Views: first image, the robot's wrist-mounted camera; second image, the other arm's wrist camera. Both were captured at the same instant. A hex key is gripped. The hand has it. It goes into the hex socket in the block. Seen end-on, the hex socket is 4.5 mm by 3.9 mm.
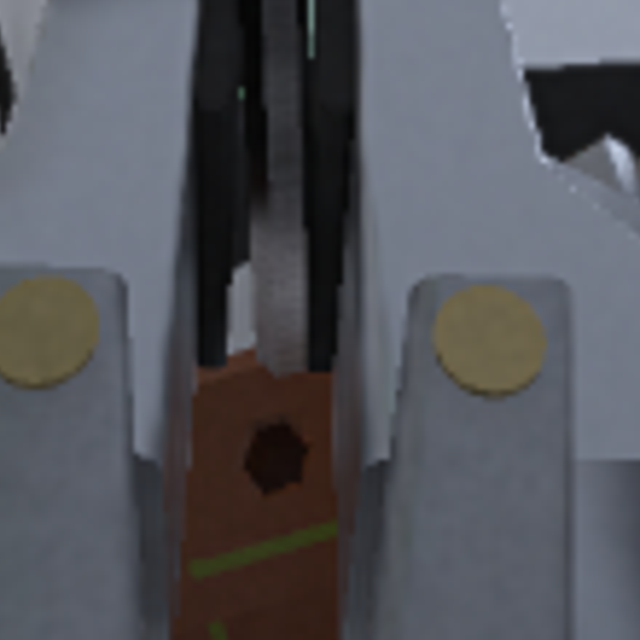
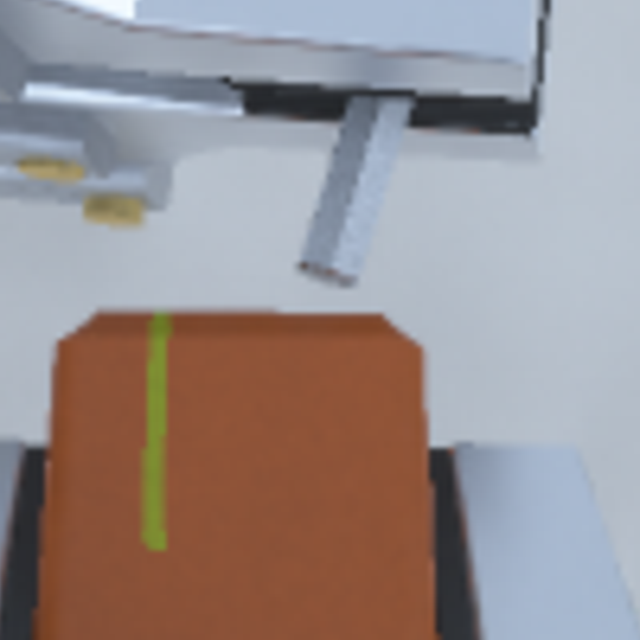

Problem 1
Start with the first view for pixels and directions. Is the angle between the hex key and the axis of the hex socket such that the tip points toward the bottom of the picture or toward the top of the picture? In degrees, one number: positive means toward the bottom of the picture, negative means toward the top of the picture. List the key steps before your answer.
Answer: Tip at [286, 353]
20 mm back along its center line: [277, 113]
If it were straight, that would be at [203, 218]
The difference has a component of 110.9 px toward the top of the picture
At about 16.7 px/mm, that's 110.9 / 16.7 = 6.6 mm
Its tail end leans asin(6.6 / 20) = 19° that way, so its tip points toward the bottom of the picture
So: 19

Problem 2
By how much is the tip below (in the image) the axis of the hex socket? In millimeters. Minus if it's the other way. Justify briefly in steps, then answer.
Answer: Tip at [286, 353], hex socket at [274, 454]
Gap along the axis ≈ 5.5 mm
Pushed straight in, it lands at [305, 384]
Its miss has a component of 67.4 px toward the top of the picture
Scale that way ≈ 16.3 px/mm
Offset = 67.4 / 16.3 = 4.1 mm
So: -4.1
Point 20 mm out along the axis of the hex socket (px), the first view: [190, 335]
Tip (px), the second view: [326, 278]
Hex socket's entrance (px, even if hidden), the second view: [261, 387]
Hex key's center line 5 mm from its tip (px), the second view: [351, 196]
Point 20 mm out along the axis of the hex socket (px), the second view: [262, 84]
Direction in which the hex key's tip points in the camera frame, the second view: [-0.30, 0.93, -0.22]
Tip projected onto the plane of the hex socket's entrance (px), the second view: [327, 369]

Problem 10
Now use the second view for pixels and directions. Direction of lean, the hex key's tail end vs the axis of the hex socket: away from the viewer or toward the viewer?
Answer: Toward

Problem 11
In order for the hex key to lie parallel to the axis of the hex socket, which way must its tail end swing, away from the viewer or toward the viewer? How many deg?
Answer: 14 degrees away
